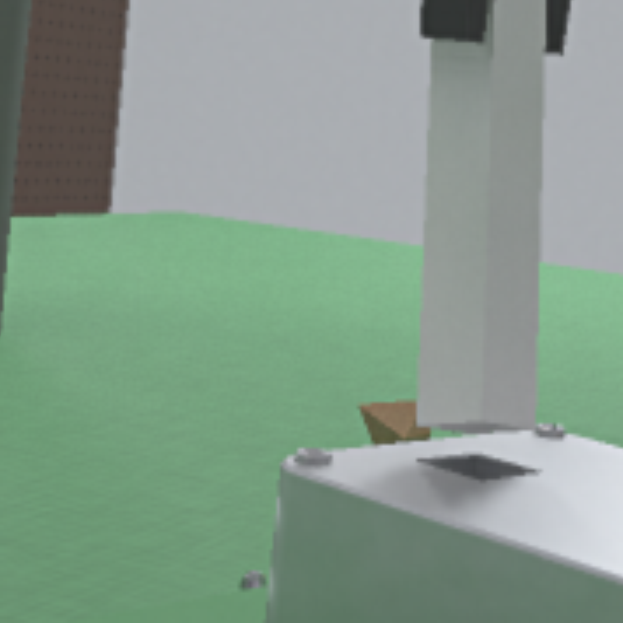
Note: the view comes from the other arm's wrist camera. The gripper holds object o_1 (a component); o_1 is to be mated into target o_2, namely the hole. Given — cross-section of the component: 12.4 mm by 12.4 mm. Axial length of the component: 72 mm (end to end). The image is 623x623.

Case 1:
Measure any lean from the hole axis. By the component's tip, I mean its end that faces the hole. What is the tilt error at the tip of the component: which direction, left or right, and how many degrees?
Right, 4°

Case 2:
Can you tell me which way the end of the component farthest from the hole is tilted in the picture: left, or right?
Left

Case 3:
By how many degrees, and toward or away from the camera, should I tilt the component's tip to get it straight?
17 degrees, away from the camera.

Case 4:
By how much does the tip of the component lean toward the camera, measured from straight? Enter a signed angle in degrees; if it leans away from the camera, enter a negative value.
17°

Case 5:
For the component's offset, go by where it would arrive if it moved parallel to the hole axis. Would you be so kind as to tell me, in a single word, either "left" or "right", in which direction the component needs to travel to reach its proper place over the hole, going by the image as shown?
right

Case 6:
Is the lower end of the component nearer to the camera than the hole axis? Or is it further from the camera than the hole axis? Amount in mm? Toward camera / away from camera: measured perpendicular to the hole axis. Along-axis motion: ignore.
Can't tell exactly from this view: somewhere between 5.0 mm nearer and 6.0 mm further. A closer look or another angle would help.
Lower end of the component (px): [476, 428]
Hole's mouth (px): [478, 466]
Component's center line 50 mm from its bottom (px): [486, 101]
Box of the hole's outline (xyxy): [415, 452, 541, 480]
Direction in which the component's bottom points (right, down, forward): [-0.03, 0.98, -0.21]
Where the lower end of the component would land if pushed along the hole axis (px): [472, 463]
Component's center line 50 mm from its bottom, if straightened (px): [513, 88]
